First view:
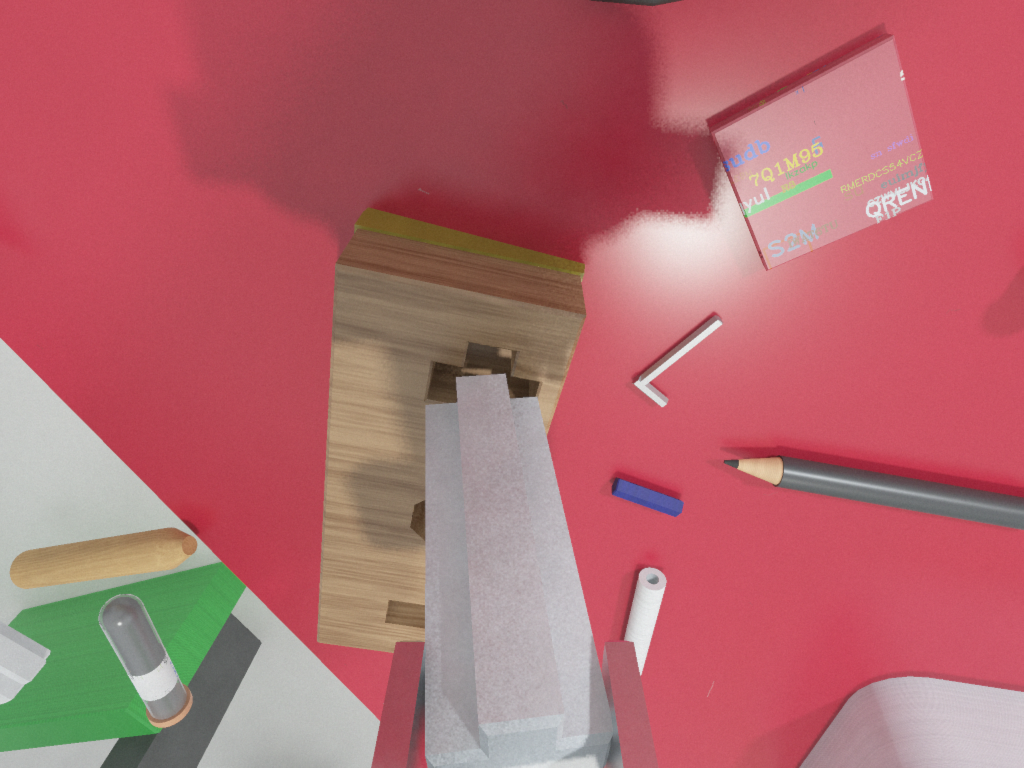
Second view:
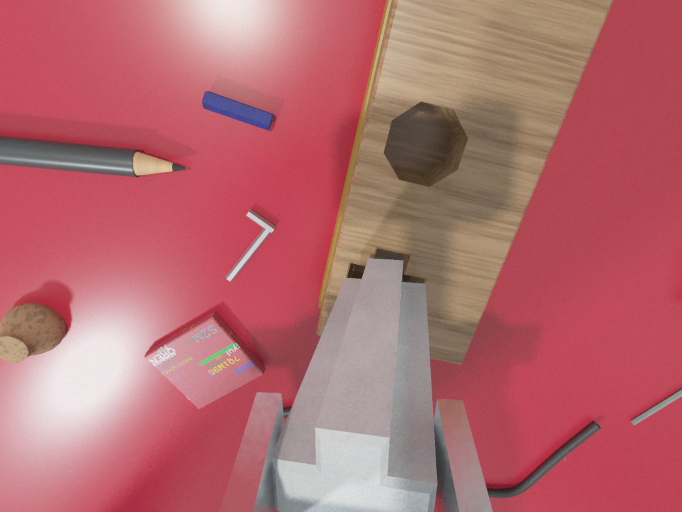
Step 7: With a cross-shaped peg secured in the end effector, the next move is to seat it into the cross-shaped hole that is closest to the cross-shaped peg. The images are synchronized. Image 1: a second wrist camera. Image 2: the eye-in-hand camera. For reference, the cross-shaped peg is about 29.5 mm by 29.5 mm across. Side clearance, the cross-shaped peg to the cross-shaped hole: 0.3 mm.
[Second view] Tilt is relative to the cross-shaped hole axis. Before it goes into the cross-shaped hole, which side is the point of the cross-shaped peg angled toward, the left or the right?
It's angled toward the right.
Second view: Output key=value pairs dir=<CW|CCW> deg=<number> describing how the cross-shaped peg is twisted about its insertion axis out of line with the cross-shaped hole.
dir=CCW deg=12
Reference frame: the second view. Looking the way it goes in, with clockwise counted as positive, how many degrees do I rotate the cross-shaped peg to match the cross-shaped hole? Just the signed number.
+12
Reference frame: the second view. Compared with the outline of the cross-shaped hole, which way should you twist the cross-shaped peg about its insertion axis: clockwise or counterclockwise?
Twist it clockwise.
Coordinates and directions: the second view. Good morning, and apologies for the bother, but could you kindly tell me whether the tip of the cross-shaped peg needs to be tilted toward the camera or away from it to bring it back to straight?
Toward
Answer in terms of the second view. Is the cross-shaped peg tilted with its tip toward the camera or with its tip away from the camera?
It's tilted 4° with its tip away from the camera.
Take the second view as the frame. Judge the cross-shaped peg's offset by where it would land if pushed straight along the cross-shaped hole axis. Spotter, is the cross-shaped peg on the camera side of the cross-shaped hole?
Yes
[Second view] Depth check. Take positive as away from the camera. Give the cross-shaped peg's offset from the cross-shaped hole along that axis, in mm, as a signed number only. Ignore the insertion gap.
-1.3
